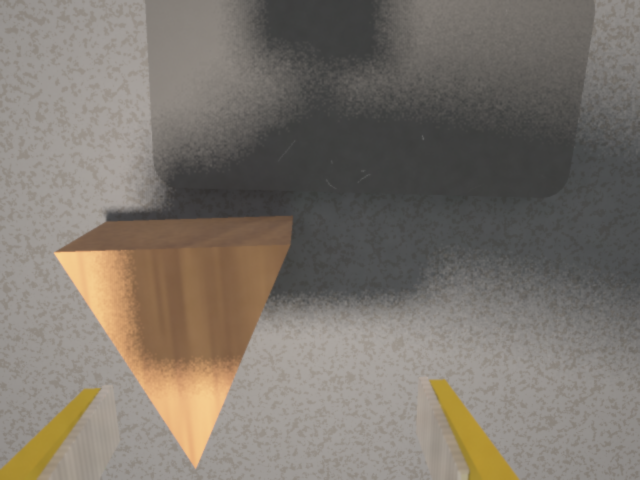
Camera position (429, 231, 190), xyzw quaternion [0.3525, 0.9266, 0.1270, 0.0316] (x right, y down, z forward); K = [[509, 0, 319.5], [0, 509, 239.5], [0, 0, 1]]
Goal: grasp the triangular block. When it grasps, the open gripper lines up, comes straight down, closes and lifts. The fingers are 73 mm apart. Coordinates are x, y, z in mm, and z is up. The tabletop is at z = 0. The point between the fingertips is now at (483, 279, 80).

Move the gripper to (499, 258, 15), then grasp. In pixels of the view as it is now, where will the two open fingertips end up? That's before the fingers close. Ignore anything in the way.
(107, 295) and (309, 291)

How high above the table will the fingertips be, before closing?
15 mm

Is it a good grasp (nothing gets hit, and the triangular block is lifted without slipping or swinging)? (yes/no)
yes
